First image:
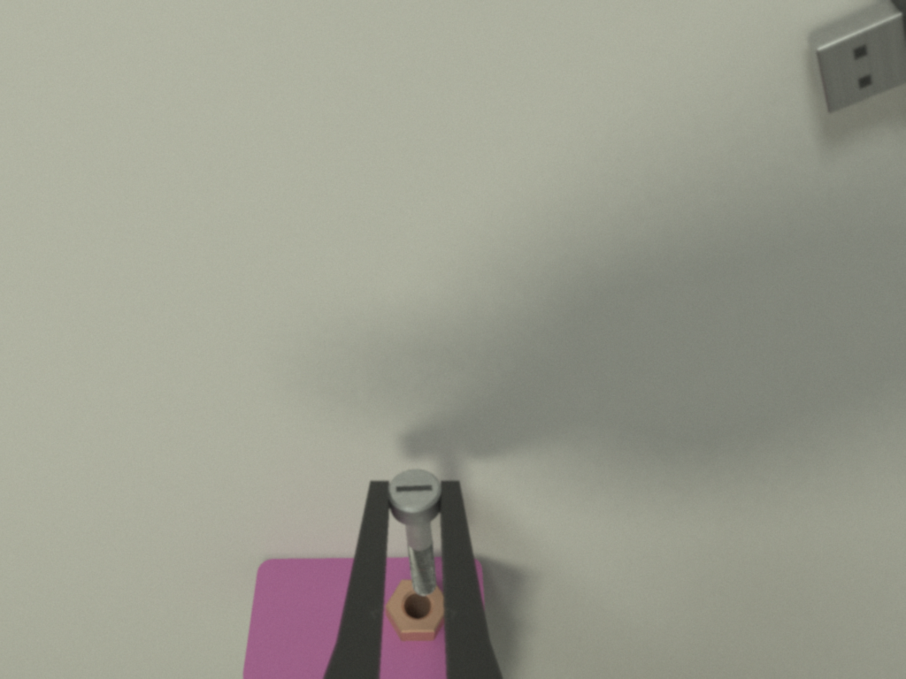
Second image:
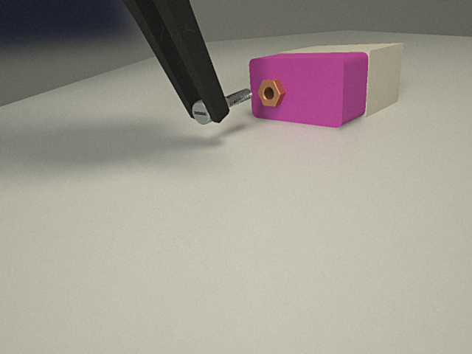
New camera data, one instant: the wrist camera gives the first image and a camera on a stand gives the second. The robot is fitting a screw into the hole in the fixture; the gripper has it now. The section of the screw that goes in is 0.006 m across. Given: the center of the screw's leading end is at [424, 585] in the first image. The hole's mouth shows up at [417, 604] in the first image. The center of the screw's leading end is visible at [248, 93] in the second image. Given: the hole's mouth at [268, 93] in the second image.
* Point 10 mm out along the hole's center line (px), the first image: [417, 585]
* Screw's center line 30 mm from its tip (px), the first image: [416, 512]
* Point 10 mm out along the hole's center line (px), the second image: [257, 96]
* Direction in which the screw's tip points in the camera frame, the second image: [0.61, -0.41, 0.67]
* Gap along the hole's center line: 15.7 mm
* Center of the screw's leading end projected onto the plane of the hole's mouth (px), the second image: [265, 88]
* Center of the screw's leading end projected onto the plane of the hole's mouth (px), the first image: [423, 614]
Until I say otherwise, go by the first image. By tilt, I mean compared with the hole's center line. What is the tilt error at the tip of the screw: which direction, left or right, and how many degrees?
Right, 4°
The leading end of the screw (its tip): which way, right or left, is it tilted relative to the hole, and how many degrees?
Right, 4°
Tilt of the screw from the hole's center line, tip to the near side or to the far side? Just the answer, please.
Near side
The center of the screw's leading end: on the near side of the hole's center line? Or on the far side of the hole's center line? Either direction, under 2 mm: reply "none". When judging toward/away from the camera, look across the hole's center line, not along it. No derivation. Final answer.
Near side
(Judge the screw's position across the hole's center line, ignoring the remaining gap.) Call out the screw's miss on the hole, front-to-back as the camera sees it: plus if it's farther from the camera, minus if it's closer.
-2.8 mm
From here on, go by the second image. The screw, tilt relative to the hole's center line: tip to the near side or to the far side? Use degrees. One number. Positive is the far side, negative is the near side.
3
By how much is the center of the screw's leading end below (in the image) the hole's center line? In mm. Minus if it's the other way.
-3.1
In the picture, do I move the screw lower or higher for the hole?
Move it lower in the picture.
